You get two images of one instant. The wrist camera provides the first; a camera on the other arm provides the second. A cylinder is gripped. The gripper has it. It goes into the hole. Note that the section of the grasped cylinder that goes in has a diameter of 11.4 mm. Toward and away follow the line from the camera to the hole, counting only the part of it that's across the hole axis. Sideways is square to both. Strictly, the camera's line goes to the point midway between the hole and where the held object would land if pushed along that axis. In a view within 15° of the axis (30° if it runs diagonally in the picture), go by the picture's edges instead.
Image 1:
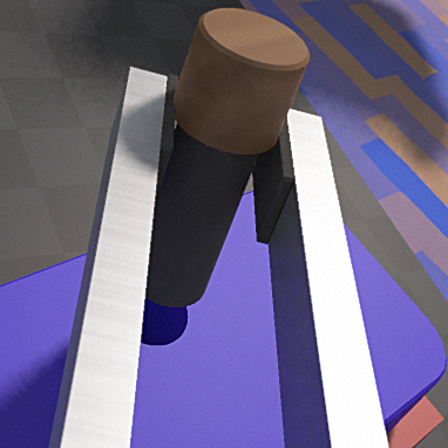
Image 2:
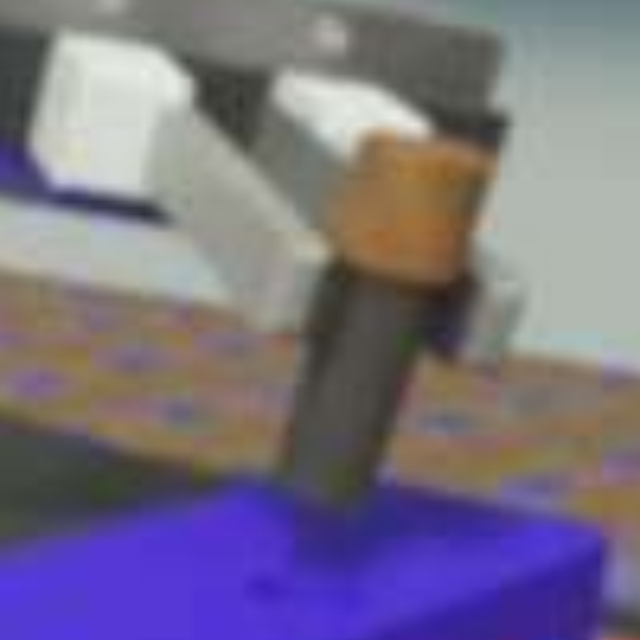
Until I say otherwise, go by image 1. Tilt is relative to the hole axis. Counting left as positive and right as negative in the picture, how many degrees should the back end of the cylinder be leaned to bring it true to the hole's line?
-10°
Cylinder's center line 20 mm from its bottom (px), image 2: [370, 330]
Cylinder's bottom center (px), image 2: [316, 498]

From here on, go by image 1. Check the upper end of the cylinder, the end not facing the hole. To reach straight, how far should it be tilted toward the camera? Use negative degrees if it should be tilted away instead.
4°

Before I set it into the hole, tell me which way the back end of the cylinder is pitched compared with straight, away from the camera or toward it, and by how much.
Away from the camera by 4°
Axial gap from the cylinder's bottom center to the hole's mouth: 10.2 mm
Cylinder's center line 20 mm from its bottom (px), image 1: [207, 168]
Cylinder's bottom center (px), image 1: [166, 280]

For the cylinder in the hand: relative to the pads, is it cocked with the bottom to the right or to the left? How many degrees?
0 degrees

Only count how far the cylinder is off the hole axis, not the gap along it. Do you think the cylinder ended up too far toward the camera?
Yes

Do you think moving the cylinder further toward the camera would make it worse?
Yes
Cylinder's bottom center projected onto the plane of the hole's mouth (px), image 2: [305, 584]
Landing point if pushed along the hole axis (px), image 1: [138, 322]
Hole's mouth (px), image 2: [304, 592]
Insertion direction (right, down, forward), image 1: [-0.42, 0.77, 0.48]
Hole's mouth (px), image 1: [147, 305]

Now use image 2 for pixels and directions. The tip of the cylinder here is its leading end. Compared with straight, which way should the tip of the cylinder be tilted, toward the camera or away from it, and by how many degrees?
Toward the camera, 4°

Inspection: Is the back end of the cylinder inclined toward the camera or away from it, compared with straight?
The back end is inclined 4° toward the camera.
